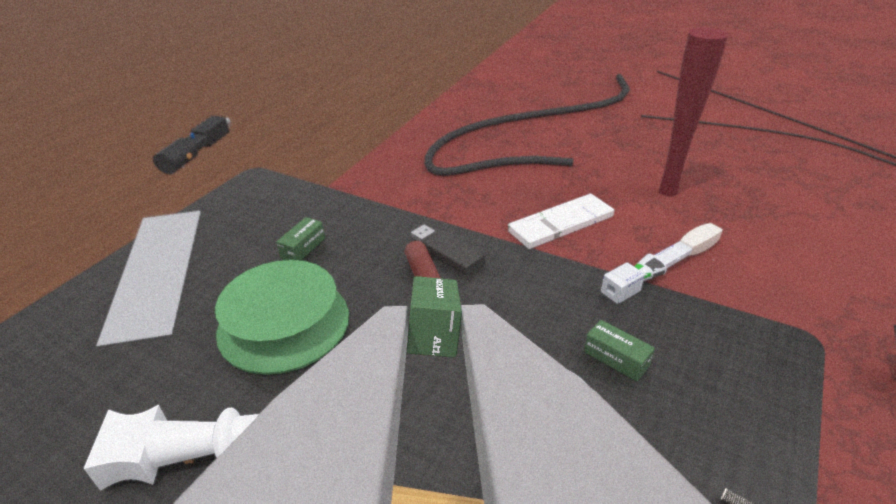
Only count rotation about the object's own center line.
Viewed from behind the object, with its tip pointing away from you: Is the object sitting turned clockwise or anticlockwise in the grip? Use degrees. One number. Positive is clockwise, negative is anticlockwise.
7
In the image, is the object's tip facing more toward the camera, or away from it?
Away
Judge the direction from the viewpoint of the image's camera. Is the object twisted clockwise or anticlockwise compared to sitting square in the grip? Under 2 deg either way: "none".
Clockwise
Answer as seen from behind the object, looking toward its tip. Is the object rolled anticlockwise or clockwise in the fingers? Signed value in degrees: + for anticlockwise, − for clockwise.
-7
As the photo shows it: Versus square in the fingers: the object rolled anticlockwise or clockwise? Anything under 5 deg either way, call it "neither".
Clockwise
